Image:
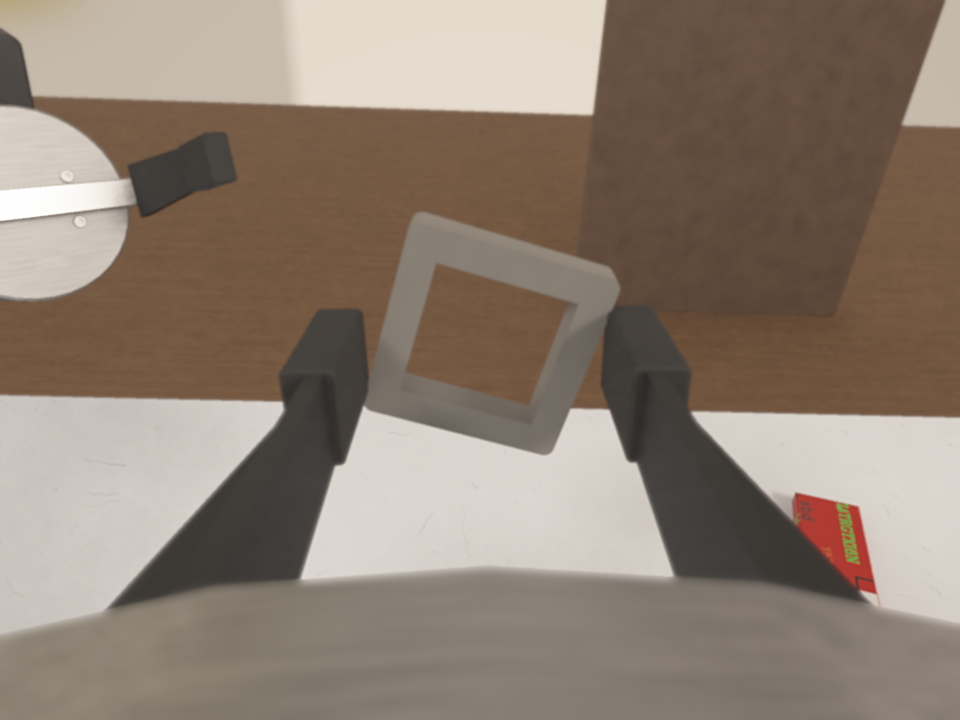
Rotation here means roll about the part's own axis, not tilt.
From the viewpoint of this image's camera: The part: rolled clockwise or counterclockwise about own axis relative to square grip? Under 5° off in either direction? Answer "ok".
Clockwise
